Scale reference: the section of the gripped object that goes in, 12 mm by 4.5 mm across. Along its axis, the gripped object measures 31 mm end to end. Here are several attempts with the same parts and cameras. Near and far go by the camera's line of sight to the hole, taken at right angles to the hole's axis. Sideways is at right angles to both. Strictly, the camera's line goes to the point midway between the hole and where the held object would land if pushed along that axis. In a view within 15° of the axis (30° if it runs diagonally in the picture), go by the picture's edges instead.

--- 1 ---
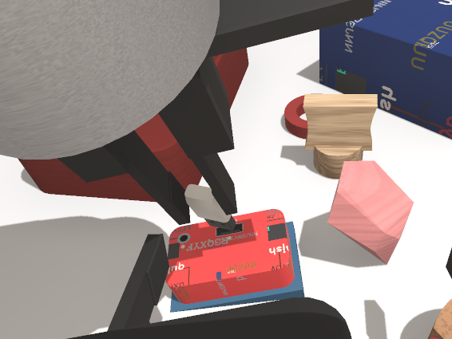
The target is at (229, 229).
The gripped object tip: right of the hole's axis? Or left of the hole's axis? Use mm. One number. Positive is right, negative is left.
-2
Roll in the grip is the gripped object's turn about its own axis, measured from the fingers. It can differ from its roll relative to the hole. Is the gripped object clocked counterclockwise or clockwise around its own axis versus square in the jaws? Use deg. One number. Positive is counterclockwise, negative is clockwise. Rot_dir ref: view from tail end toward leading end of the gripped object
-25
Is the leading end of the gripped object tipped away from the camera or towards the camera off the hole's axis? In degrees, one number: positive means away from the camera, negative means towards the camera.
16
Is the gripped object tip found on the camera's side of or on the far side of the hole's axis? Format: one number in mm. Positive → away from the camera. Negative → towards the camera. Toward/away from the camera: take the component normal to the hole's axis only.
-3
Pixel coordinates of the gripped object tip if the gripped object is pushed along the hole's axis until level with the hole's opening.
(227, 235)

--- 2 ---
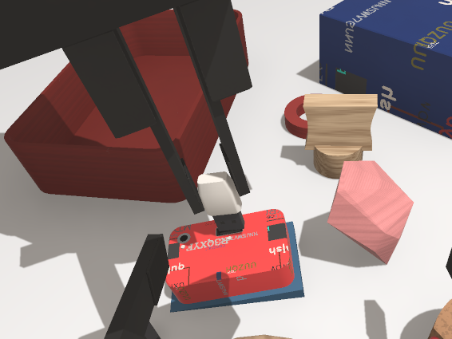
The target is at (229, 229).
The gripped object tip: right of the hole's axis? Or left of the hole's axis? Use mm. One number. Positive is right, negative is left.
2
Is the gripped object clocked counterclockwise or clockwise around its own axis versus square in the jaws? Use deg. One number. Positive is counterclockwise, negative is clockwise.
-22
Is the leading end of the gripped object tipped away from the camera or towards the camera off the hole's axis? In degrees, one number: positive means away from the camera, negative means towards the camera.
0
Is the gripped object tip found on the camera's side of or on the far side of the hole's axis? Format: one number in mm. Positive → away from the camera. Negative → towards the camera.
-4
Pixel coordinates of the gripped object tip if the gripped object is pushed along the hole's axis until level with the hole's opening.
(234, 233)

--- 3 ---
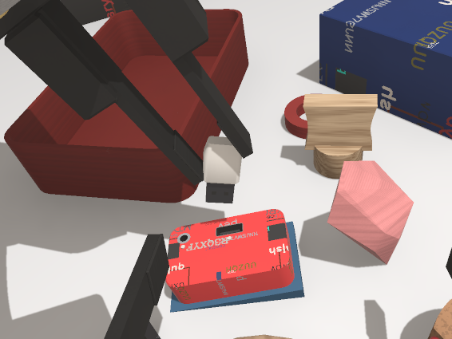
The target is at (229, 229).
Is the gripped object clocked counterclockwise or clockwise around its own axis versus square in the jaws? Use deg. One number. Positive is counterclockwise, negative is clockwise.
-1
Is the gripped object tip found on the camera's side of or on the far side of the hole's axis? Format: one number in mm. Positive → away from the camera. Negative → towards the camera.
3
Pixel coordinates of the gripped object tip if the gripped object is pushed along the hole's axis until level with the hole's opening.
(229, 224)

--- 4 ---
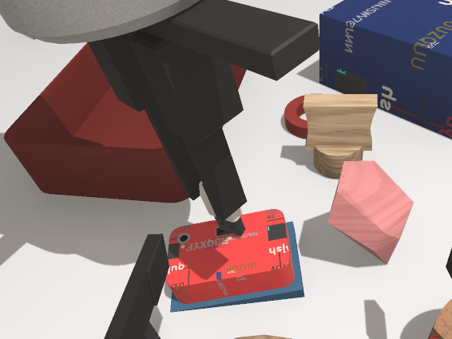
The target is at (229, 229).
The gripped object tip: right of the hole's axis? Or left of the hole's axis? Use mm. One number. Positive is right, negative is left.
2
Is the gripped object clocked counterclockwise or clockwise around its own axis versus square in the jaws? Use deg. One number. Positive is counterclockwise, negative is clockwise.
16
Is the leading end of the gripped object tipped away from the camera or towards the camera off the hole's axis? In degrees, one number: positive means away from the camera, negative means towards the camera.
3
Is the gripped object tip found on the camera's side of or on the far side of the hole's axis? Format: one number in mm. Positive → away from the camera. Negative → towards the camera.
-3
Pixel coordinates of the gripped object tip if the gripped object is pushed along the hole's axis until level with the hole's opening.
(234, 233)

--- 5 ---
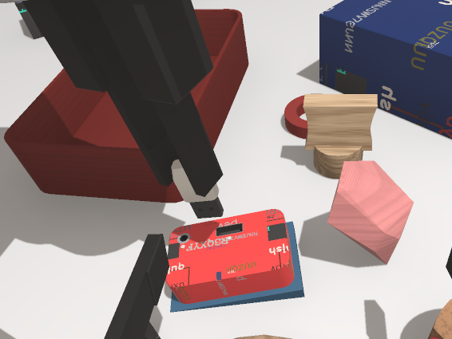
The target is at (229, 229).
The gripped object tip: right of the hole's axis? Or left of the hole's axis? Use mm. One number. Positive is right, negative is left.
-5
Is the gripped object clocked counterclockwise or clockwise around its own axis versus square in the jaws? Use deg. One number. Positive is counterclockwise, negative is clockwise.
25
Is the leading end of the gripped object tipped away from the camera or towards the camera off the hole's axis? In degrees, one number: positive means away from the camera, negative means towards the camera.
-1
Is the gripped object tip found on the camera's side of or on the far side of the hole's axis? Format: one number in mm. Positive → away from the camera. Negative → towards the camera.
2
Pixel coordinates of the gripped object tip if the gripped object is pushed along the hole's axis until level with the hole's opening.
(218, 230)

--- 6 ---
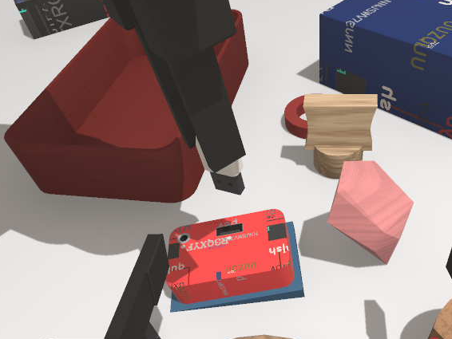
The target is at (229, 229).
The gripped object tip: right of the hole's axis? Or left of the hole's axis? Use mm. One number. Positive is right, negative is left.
7
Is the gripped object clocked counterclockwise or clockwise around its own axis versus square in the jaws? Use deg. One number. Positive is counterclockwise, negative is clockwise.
31
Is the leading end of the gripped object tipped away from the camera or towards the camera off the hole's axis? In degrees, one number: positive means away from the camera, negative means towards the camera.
4
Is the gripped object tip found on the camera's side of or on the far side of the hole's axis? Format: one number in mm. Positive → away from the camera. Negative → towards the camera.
-5
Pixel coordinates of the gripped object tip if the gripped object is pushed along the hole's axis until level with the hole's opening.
(246, 231)

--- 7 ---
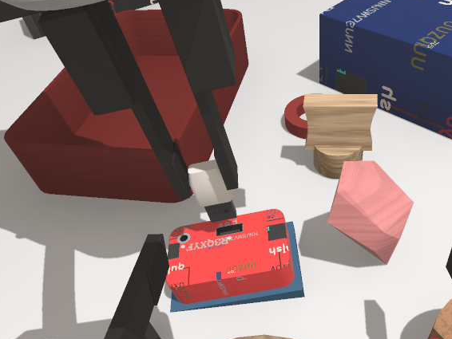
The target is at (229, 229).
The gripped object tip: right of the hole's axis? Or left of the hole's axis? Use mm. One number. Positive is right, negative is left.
0
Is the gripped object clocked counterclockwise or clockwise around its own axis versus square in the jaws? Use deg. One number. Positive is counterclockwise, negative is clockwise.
0
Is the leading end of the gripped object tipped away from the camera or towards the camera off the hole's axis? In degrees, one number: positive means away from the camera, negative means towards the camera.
0
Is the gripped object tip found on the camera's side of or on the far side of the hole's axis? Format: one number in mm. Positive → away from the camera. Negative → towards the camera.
0
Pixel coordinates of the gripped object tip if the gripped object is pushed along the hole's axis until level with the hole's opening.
(229, 229)

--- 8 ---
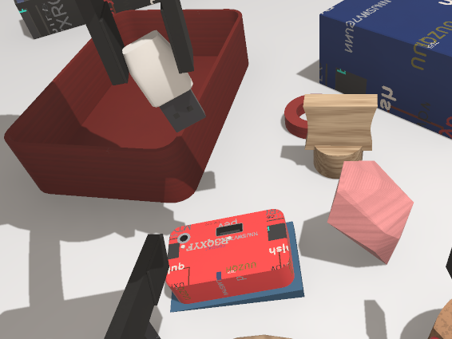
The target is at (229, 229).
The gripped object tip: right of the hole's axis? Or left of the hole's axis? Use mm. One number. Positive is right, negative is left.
2
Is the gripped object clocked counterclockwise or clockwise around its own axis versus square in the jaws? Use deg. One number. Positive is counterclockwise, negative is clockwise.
9
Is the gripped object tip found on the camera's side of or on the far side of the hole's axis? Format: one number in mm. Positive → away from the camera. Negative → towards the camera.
-3
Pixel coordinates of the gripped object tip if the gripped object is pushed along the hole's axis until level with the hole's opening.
(235, 232)
